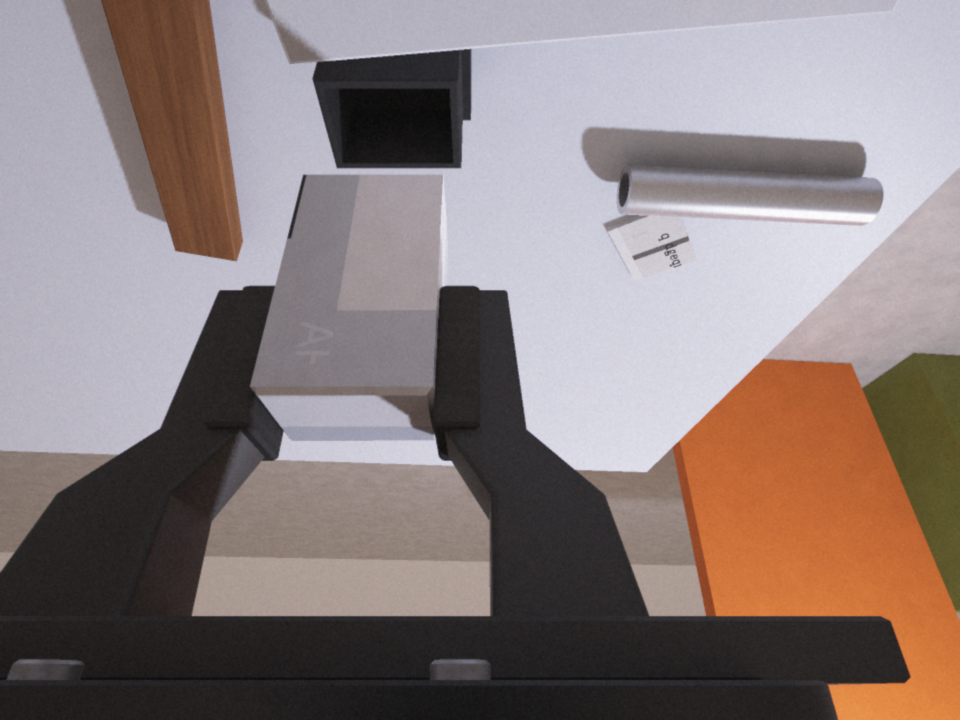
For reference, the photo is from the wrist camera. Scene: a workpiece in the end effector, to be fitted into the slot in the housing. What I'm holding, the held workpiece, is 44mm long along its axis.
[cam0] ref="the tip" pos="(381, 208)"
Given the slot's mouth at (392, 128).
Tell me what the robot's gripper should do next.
It's lined up and straight, so guide it straight in.
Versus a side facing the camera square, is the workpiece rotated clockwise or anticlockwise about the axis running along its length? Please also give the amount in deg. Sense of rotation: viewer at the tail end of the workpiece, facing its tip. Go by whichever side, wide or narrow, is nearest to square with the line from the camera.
14° anticlockwise
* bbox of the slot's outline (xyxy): [323, 88, 453, 163]
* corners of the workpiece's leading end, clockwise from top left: (310, 175), (438, 175), (443, 237), (330, 237)
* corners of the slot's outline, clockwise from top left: (323, 88), (449, 88), (453, 163), (342, 163)
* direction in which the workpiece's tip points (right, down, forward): [0.00, -0.85, 0.52]
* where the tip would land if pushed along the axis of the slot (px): (392, 127)
